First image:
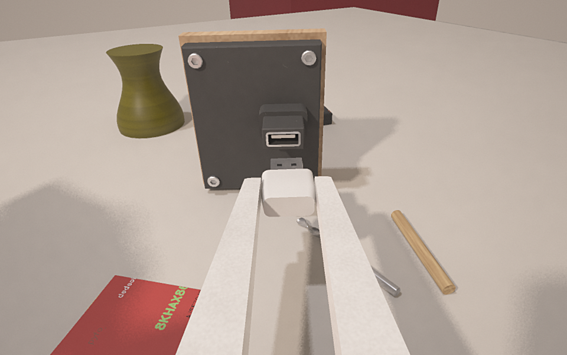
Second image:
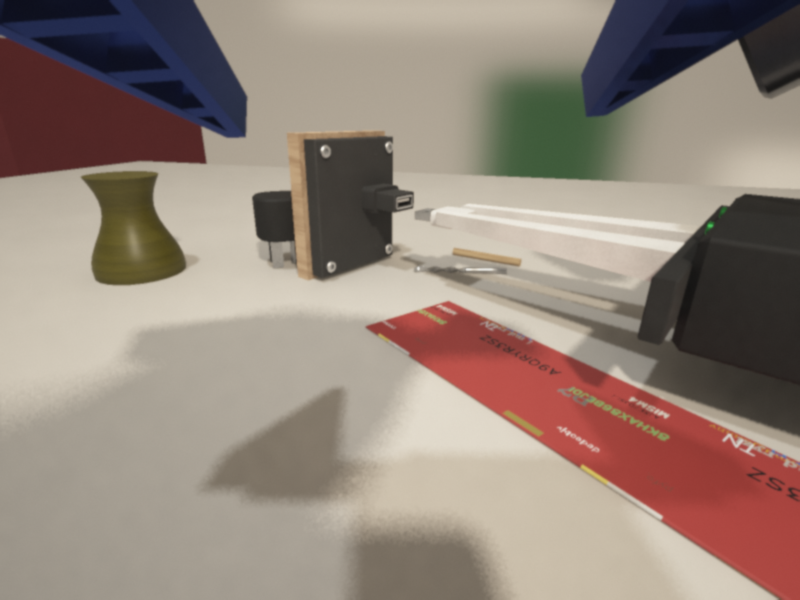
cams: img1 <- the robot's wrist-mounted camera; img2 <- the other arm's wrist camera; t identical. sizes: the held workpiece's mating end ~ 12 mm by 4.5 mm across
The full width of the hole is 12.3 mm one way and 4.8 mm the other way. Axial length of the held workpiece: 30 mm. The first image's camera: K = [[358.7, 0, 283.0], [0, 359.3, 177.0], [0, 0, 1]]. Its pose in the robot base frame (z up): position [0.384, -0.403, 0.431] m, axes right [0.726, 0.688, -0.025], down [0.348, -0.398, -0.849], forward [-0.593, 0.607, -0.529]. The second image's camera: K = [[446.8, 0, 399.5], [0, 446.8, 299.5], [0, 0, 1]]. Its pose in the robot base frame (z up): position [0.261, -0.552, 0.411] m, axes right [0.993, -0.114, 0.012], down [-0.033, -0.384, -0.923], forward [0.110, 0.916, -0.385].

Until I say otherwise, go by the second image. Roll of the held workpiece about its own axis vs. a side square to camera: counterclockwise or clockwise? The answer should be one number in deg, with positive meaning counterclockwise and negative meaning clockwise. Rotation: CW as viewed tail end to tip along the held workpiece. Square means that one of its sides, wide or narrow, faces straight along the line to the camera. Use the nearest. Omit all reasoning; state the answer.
13
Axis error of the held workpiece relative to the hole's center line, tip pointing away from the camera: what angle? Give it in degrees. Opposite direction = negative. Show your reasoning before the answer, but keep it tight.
If it were straight, the held workpiece would be seen about 54° from end-on
It's seen about 55° from end-on
Its tail end leans 55 - 54 = 1° away from the camera, so its tip points towards the camera
Answer: -1
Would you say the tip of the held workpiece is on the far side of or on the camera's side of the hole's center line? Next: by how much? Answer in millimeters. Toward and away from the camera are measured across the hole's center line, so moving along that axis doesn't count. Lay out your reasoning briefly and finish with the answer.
The second image: tip at x=421, y=213, hole at x=404, y=202
The first image: tip at x=286, y=163, hole at x=283, y=139
Let g be the gap along the axis, d the offset away from the second image's camera, and s the offset downward in the second image
s ≈ 4.6 mm
In the second image it looks 9.7 mm out along the axis: 0.78 g + 0.62 d - 0.01 s = 9.7
In the first image it looks 1.1 mm across the axis (right is positive): 0.98 d - 0.22 s = 1.1
Solving: g = 10.8 mm, d = 2.2 mm
Answer: far side, 2.2 mm
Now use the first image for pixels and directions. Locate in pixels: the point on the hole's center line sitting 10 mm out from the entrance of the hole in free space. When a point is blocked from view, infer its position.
x=283, y=150
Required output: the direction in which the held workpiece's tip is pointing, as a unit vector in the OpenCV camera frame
[-0.02, -0.50, 0.86]
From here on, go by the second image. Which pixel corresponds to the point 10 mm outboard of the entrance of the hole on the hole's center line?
x=419, y=204
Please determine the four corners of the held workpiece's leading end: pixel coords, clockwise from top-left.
x=414, y=211, x=427, y=207, x=427, y=216, x=414, y=219
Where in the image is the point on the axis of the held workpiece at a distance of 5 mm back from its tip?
x=428, y=214
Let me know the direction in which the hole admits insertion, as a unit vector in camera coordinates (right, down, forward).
[-0.77, -0.26, 0.59]
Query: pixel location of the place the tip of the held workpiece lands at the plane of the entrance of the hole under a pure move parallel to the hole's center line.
x=405, y=210
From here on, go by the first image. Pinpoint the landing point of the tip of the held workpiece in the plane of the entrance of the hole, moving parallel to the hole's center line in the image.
x=286, y=150
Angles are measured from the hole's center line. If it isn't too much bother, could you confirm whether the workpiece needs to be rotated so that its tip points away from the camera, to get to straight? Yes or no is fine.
No
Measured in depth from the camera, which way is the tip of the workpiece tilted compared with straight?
Away from the camera
